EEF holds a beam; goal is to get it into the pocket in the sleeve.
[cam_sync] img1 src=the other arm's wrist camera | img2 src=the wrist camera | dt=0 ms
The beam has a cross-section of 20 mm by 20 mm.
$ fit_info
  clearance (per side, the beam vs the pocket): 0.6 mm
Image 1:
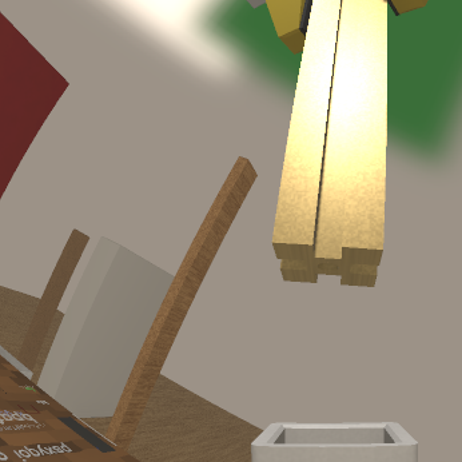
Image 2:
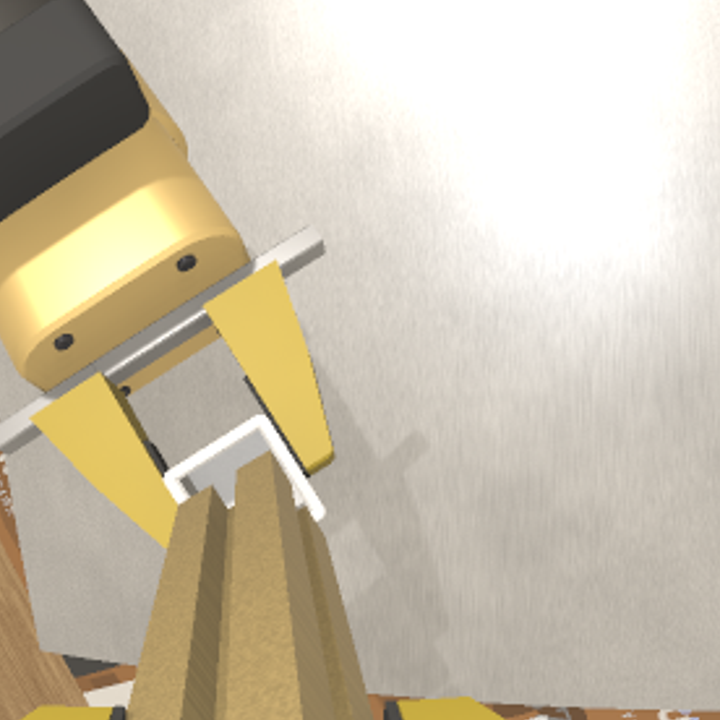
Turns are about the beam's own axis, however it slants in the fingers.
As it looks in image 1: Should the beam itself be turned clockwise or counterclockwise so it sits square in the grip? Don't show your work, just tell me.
counterclockwise
